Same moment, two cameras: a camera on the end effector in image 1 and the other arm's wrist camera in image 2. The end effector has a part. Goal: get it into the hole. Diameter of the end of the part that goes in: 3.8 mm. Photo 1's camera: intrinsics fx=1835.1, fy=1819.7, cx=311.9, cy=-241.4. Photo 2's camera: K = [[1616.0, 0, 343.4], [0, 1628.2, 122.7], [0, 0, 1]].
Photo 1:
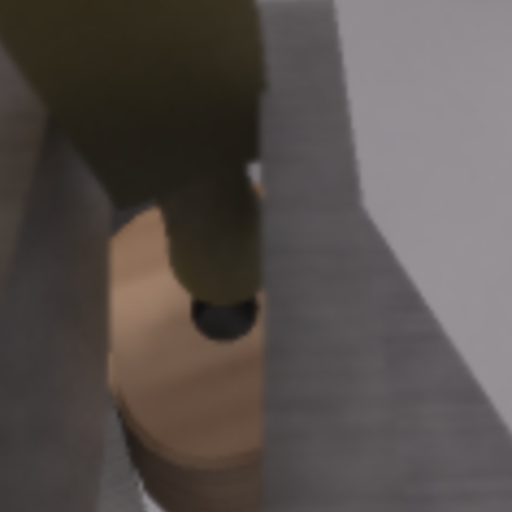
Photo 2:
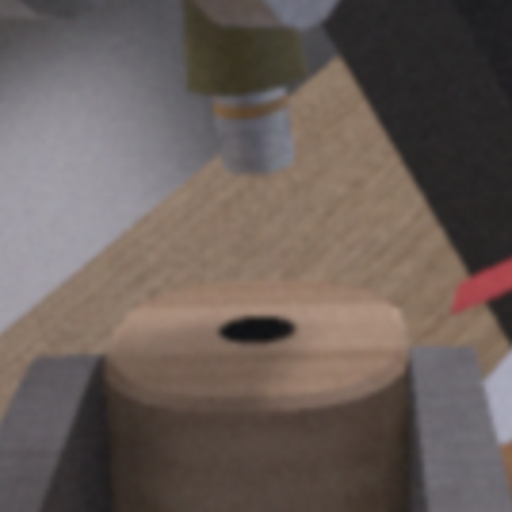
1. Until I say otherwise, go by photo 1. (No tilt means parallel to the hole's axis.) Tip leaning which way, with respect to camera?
Away from the camera.

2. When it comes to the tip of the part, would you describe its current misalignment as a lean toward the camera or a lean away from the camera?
Away

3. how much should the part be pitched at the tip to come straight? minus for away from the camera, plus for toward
+4°

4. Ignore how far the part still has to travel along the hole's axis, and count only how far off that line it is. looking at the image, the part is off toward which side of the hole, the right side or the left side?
the right side

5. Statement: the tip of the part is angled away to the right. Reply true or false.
true

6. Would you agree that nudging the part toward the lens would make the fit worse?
Yes

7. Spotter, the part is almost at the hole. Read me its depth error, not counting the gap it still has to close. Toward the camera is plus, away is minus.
+1 mm

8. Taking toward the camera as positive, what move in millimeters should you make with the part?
-1 mm
